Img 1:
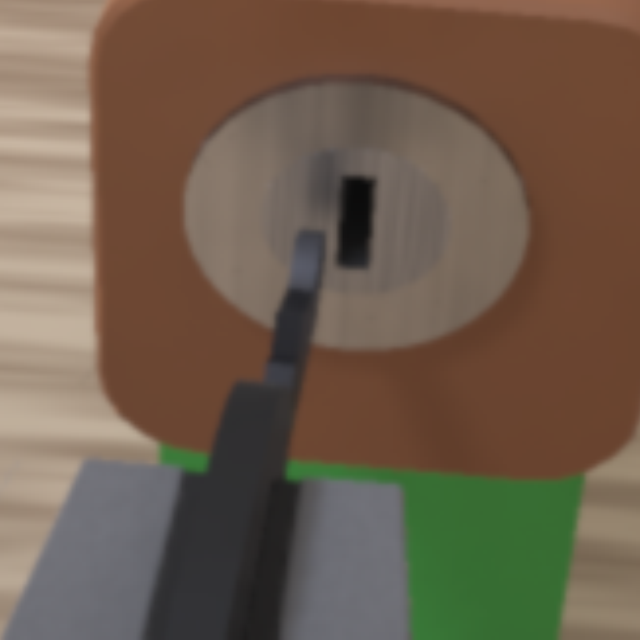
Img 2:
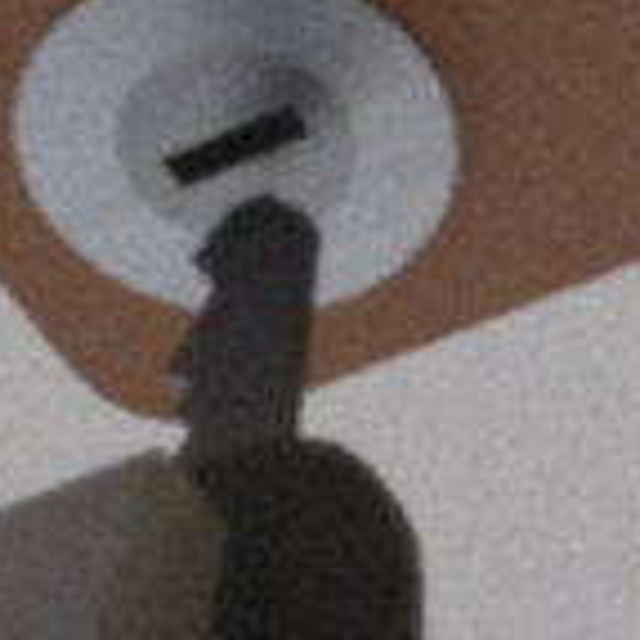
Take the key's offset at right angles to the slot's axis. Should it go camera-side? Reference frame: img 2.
Yes.
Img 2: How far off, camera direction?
2 mm too far from the camera.
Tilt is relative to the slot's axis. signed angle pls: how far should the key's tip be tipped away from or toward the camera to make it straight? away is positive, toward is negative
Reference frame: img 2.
+2°
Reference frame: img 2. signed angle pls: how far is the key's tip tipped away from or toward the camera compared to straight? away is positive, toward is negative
-2°
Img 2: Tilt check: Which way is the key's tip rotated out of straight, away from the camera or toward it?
The tip is rotated 2° toward the camera.
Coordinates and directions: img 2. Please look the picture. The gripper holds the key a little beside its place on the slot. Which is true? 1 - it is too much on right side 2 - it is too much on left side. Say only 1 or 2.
1
